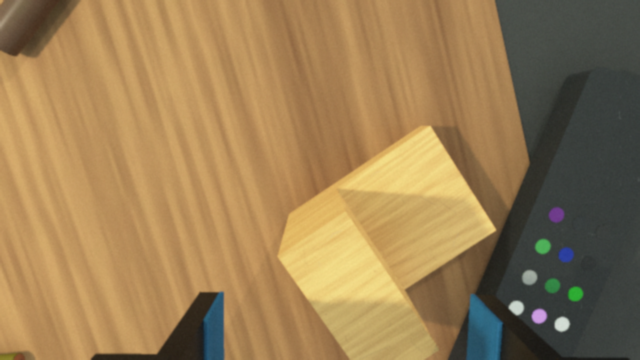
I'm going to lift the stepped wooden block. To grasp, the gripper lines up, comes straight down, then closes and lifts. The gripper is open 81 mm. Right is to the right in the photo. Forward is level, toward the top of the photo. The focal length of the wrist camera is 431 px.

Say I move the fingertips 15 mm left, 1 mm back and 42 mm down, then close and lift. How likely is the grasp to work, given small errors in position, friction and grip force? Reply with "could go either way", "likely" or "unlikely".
unlikely

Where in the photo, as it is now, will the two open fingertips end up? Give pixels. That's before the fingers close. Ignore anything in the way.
(209, 282) and (398, 284)
